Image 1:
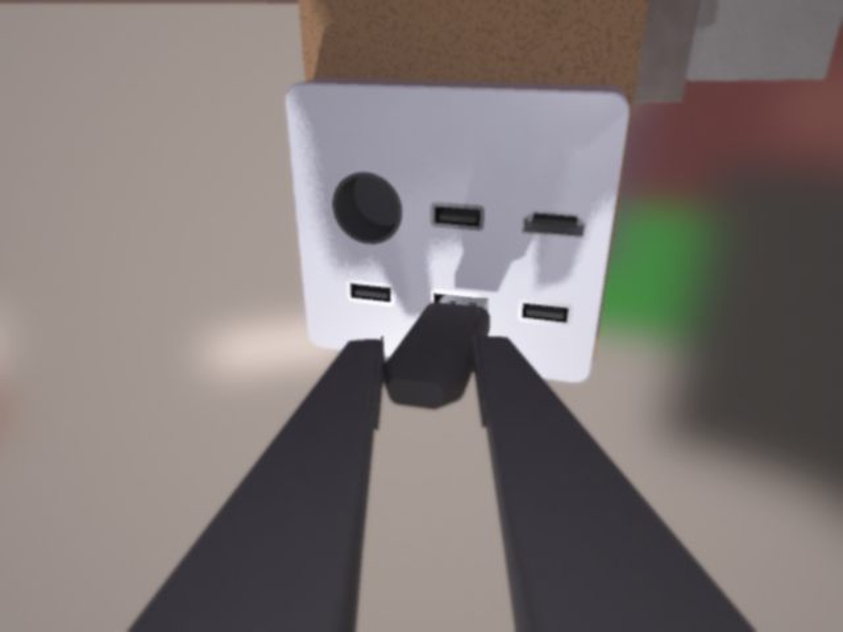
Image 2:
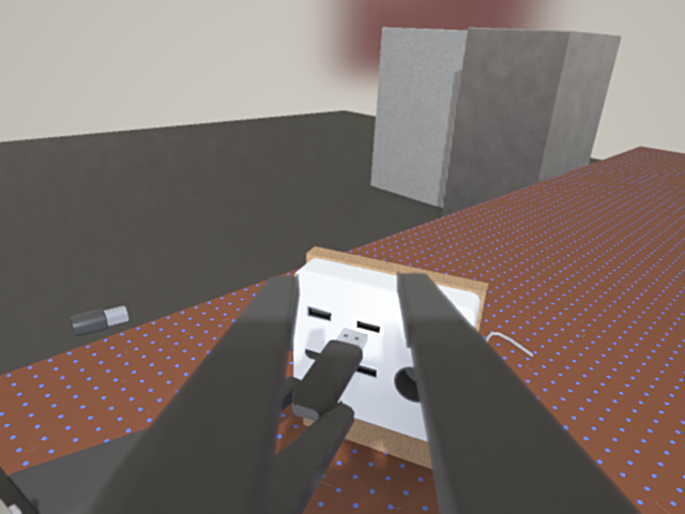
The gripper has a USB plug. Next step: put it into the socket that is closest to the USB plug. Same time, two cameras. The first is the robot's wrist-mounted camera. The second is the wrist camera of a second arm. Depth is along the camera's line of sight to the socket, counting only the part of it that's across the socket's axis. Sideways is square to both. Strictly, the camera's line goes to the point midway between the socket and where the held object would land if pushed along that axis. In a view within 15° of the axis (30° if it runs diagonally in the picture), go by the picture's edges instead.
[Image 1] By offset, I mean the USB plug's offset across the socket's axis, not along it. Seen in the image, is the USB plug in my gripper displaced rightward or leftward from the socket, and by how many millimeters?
Rightward, 3.0 mm

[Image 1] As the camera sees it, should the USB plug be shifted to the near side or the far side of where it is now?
the far side

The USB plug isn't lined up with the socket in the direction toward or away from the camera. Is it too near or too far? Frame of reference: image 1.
Too near

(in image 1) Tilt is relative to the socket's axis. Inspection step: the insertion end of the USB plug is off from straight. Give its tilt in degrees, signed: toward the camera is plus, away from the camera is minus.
-5°
